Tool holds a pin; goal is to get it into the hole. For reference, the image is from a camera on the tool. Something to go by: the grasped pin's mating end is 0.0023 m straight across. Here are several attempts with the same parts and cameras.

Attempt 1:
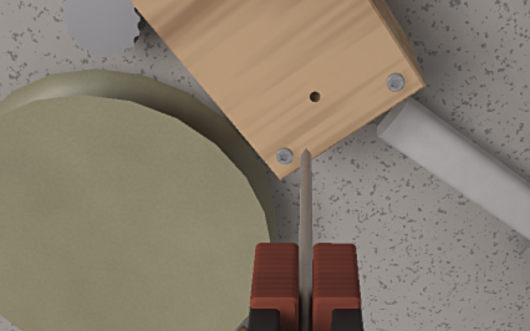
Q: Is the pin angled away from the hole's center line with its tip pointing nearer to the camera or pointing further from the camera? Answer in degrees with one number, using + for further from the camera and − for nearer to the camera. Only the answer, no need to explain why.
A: 0
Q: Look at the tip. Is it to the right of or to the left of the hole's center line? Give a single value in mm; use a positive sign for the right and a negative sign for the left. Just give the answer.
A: -2.1
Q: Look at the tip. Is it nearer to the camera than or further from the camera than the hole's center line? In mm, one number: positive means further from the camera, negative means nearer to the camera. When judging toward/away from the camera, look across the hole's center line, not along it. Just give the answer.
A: 0.1
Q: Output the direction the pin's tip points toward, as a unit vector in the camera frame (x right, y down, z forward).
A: [-0.03, -0.60, 0.80]

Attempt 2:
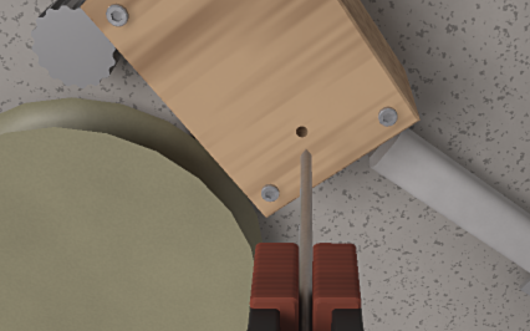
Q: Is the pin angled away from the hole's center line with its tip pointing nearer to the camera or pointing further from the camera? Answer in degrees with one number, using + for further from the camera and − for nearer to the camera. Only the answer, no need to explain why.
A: 0
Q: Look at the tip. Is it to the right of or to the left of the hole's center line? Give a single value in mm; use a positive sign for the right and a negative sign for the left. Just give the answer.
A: 1.0
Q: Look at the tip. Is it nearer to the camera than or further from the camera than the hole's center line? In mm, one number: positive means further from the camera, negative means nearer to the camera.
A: -1.8
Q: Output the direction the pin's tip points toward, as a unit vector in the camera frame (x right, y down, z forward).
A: [-0.03, -0.60, 0.80]

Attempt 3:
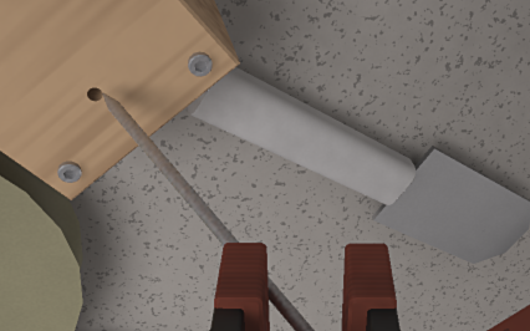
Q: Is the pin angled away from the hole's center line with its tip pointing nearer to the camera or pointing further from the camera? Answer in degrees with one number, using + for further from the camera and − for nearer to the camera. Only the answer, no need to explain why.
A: -13
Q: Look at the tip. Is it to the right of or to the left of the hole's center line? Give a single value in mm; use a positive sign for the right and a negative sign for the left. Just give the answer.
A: 1.5
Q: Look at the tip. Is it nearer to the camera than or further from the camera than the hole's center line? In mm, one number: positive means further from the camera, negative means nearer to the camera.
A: -1.4
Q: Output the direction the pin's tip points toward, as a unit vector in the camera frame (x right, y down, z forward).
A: [-0.63, -0.71, 0.32]

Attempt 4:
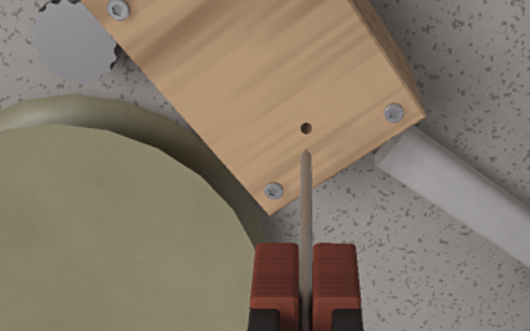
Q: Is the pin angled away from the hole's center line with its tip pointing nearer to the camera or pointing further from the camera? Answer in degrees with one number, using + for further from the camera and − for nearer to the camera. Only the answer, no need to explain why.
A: 0
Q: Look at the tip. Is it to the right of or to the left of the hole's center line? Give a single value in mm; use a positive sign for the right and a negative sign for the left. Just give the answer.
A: 0.0
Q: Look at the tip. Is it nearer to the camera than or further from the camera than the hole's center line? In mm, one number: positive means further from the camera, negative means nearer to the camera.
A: 0.0
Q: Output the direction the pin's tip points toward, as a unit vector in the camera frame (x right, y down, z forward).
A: [-0.03, -0.60, 0.80]

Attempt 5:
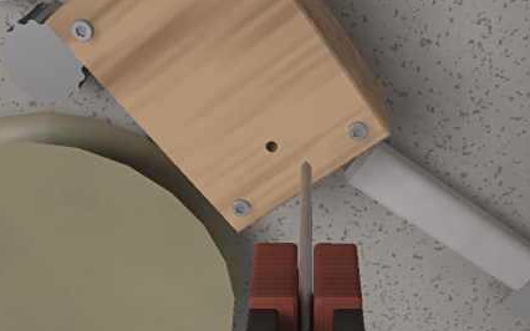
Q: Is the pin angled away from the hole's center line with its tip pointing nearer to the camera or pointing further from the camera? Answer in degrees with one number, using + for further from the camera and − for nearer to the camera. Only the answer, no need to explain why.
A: 3
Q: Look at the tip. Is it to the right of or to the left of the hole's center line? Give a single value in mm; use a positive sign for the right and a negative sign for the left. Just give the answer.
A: 7.8
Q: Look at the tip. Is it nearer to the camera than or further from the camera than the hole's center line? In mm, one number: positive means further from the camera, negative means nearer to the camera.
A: -1.6
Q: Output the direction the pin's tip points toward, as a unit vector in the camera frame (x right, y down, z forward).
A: [-0.03, -0.56, 0.83]

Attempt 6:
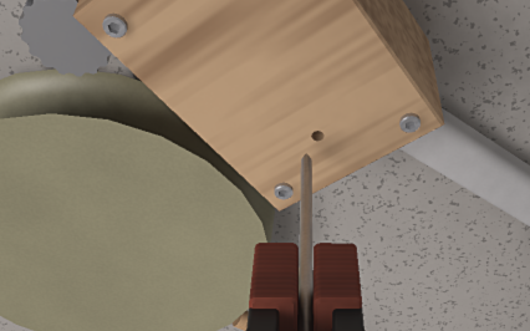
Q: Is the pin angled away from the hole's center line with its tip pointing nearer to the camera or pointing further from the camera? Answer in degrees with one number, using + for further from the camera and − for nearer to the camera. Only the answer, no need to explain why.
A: 15
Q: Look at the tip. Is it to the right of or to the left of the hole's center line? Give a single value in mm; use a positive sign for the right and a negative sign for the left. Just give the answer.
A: -2.4
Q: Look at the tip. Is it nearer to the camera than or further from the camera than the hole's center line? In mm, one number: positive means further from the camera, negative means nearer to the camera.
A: 2.2
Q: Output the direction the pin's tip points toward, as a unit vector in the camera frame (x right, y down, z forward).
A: [-0.03, -0.59, 0.81]

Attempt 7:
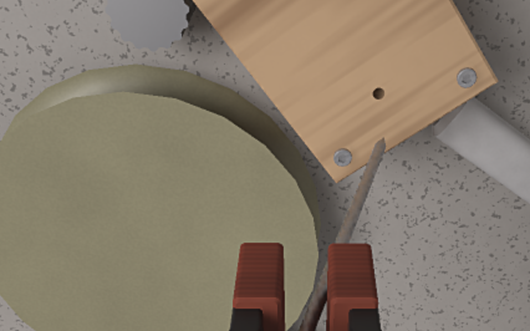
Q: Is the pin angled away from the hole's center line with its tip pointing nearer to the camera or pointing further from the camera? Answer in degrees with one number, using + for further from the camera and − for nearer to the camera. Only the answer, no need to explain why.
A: 0
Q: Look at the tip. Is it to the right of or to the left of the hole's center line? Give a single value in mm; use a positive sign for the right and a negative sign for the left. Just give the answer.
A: -0.9
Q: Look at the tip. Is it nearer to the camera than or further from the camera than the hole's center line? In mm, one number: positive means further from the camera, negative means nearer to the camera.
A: 2.4
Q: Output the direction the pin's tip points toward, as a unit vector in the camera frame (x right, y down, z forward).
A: [0.25, -0.64, 0.73]

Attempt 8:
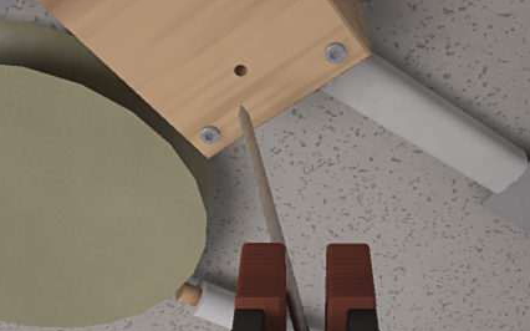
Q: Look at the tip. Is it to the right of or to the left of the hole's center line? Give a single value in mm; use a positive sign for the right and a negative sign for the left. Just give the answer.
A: 0.1
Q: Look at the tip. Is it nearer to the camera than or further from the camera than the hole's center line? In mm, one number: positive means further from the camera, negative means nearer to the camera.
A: 2.3
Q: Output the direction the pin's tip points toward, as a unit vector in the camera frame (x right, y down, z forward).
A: [-0.24, -0.74, 0.63]
